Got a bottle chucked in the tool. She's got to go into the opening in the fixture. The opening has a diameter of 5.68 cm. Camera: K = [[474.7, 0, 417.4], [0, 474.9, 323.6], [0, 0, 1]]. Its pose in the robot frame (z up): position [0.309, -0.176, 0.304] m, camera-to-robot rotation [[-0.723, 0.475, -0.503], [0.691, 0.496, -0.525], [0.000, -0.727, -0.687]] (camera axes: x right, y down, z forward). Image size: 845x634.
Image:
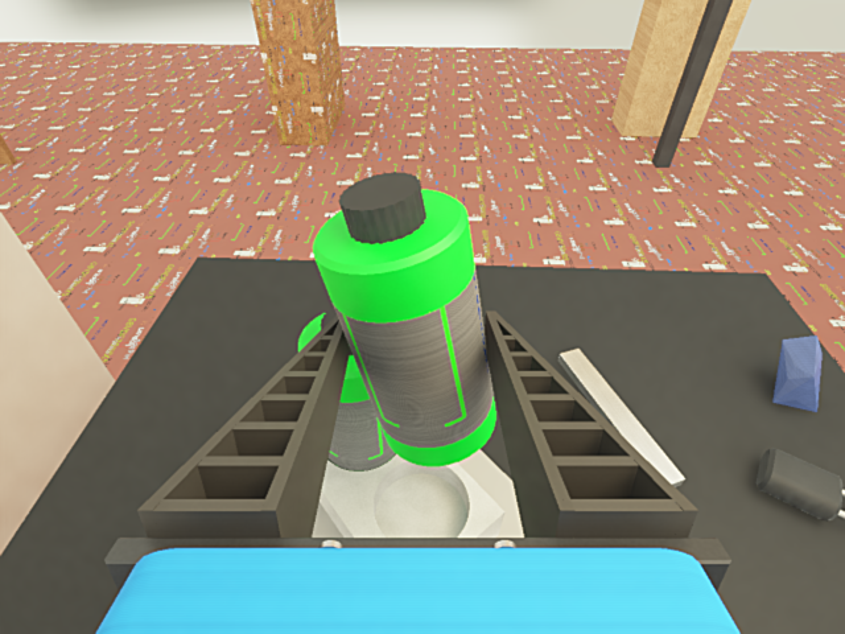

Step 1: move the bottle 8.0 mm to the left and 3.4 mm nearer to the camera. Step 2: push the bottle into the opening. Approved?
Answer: No. Swing the bottle's back end 11 degrees to the right and 3 degrees nearer to the camera, pivoting on its lower end. Then make that move, and guide it straight in.
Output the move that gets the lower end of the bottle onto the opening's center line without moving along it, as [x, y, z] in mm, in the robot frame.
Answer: [8.0, -3.5, 0.0]
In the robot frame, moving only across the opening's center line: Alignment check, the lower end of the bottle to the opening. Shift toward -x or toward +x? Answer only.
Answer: +x
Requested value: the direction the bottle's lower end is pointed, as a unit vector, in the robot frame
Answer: [-0.10, 0.18, -0.98]
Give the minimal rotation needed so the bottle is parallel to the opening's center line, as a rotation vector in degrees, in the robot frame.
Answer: [-10, -6, 0]
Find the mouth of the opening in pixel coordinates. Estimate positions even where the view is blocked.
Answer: (421, 502)
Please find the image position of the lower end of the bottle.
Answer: (439, 419)
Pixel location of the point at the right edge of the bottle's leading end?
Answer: (491, 415)
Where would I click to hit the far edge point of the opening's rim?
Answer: (423, 459)
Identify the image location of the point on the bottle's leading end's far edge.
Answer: (440, 381)
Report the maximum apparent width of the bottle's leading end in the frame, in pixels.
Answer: 104
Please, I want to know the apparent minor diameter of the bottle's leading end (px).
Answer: 82
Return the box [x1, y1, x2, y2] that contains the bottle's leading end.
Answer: [388, 381, 491, 465]
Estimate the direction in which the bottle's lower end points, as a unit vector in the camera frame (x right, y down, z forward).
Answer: [0.19, 0.75, 0.63]
